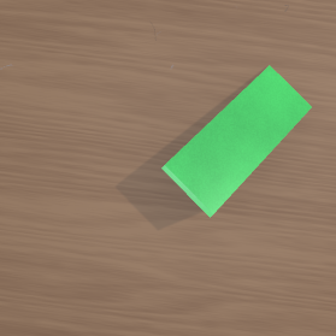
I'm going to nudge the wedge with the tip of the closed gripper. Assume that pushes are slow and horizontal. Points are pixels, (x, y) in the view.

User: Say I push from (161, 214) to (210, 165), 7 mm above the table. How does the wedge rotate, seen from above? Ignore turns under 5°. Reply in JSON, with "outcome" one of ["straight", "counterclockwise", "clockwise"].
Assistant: {"outcome": "straight"}
